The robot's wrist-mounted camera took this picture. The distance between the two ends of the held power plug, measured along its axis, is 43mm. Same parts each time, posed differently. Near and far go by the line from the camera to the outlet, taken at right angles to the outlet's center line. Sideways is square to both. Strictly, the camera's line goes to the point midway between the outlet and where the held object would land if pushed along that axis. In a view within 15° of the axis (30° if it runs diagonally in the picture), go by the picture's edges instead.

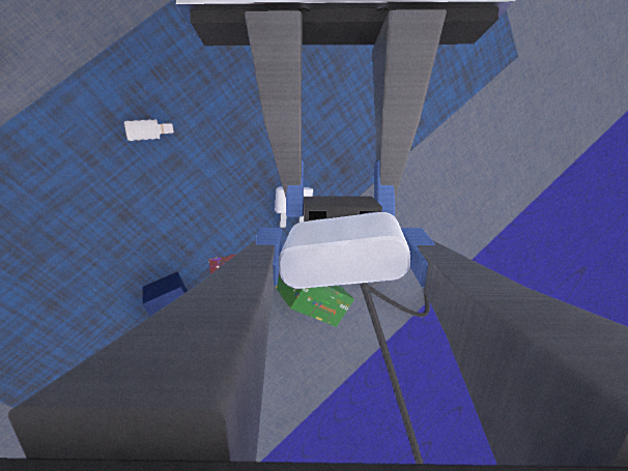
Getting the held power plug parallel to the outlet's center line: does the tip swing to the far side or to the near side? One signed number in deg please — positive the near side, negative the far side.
+0.1

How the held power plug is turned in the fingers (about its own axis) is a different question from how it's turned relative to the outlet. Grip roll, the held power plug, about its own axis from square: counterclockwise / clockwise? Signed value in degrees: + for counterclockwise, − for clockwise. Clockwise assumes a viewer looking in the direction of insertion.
+10.1

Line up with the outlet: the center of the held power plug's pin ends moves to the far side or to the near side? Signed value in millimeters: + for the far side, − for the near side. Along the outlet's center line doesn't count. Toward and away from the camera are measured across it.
+1
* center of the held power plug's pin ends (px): (343, 220)
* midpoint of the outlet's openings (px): (342, 217)
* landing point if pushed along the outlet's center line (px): (341, 216)

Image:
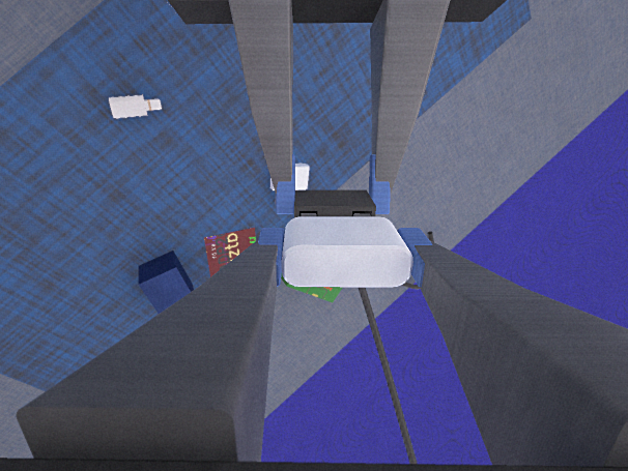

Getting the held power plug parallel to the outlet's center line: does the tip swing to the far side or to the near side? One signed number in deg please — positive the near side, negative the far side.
0.0

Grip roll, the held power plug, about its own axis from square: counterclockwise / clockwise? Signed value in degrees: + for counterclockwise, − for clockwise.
0.0

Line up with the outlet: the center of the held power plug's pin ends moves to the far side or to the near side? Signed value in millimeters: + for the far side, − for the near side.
0
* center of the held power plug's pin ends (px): (334, 217)
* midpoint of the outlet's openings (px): (334, 217)
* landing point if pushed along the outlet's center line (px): (334, 217)

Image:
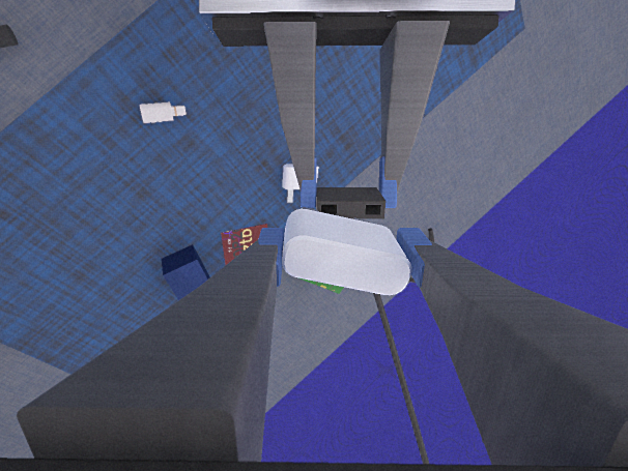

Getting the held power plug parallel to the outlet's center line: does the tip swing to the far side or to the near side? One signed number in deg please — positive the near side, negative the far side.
+0.2

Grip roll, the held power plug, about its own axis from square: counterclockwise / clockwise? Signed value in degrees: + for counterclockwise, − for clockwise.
-12.7

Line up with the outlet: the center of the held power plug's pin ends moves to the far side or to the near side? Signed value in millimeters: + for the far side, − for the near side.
+10
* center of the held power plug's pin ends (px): (334, 217)
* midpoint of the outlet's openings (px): (351, 210)
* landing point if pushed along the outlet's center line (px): (329, 197)

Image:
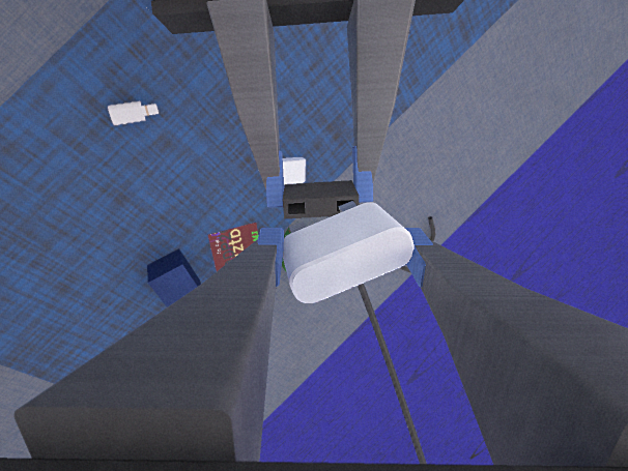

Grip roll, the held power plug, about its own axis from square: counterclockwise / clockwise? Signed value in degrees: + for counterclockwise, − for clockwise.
+20.6

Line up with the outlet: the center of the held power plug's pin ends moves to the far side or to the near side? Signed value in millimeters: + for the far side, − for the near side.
0
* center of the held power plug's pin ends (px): (322, 217)
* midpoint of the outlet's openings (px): (320, 207)
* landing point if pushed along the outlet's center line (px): (320, 207)

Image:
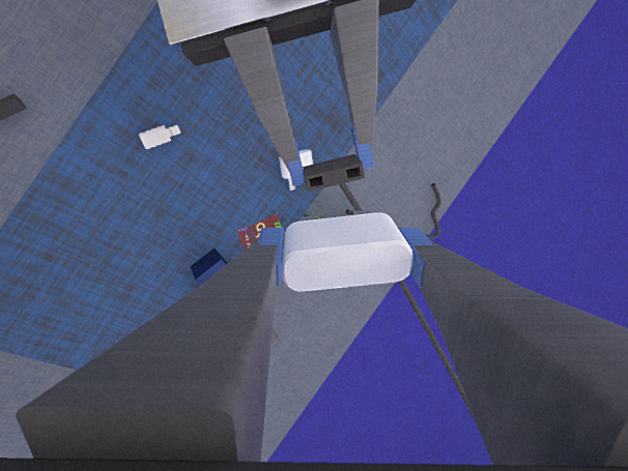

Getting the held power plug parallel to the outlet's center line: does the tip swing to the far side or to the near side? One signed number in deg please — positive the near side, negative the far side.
+2.0

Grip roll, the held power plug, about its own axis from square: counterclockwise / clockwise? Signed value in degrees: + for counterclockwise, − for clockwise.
+7.0
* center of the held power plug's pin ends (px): (334, 217)
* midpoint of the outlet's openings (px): (334, 177)
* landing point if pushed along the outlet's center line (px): (321, 178)

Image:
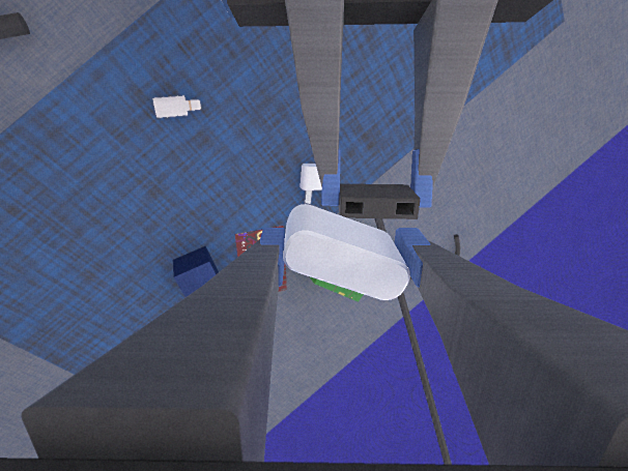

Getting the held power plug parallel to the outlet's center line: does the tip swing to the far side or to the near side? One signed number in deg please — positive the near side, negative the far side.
-1.7

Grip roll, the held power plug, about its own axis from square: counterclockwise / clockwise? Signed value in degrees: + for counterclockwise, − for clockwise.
-20.3
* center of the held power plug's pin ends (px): (335, 217)
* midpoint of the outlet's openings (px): (379, 208)
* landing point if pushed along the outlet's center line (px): (334, 210)

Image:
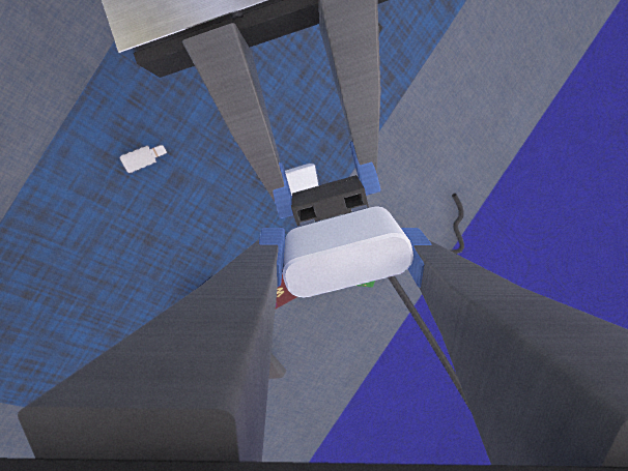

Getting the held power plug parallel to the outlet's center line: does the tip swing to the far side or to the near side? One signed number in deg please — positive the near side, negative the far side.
0.0

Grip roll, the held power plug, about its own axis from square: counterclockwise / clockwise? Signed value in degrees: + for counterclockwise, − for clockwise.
+16.3

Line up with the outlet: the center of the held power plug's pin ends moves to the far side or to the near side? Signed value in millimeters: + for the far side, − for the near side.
0
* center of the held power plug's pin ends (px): (333, 217)
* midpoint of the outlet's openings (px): (330, 207)
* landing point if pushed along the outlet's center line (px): (331, 207)

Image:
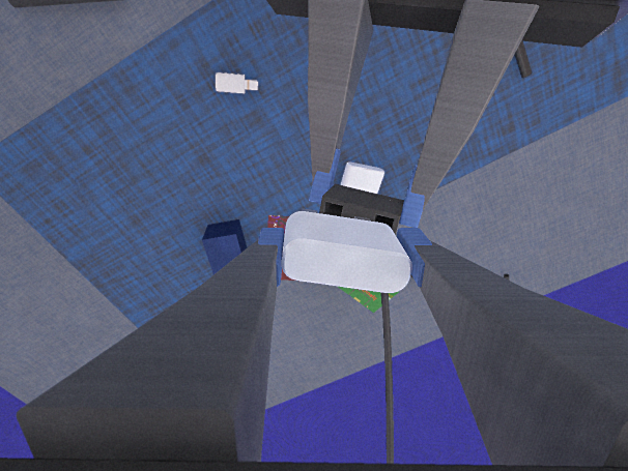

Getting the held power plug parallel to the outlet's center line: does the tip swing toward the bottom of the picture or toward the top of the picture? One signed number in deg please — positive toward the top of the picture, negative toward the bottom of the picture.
-1.4

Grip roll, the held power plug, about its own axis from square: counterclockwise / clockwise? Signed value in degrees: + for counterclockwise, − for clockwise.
-8.9

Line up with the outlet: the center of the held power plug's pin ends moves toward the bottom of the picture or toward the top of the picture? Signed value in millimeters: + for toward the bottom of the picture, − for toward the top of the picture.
+1
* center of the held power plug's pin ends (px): (334, 217)
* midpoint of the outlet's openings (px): (357, 216)
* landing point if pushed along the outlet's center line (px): (338, 212)
